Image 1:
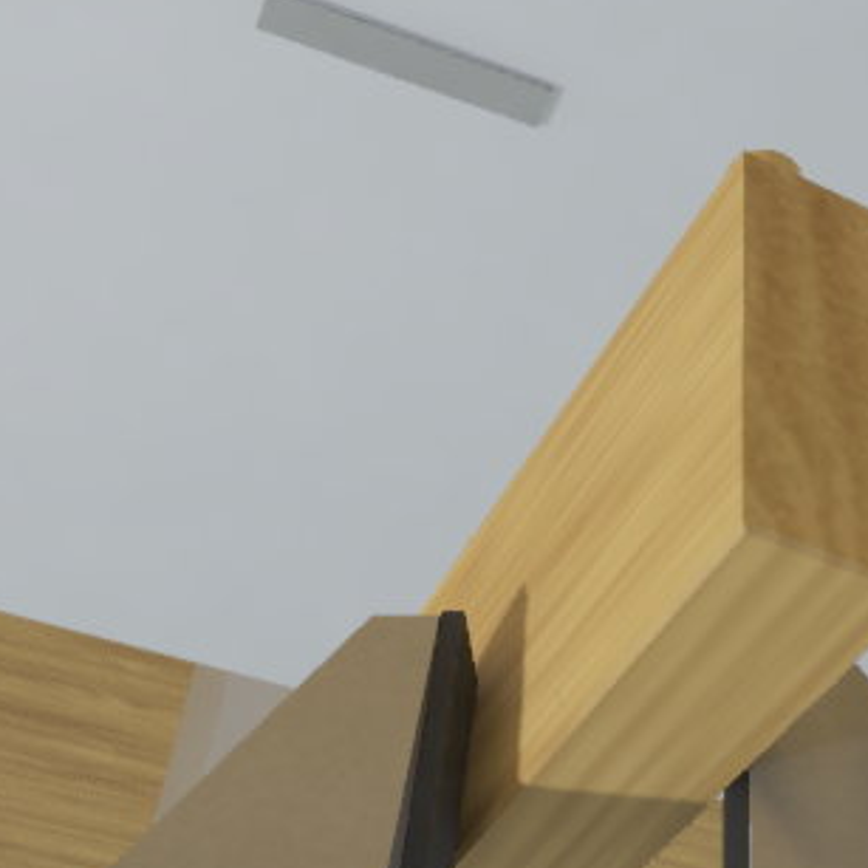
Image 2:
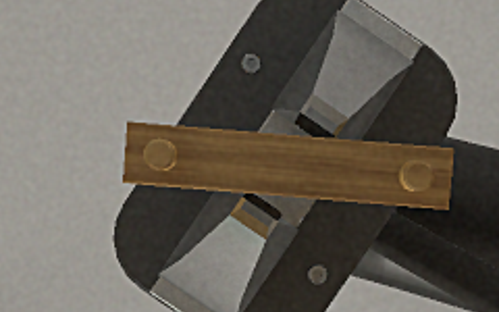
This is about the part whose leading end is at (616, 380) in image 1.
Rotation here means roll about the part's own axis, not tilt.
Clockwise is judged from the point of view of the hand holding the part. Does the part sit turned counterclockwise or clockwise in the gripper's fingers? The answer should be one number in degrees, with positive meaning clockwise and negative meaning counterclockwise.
30
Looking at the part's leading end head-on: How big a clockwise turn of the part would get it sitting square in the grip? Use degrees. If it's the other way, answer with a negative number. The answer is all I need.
30
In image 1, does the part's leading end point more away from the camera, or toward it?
away
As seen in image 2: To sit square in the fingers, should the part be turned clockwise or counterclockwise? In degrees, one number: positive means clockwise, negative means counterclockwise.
30
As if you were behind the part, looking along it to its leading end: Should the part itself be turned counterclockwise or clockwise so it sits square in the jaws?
counterclockwise
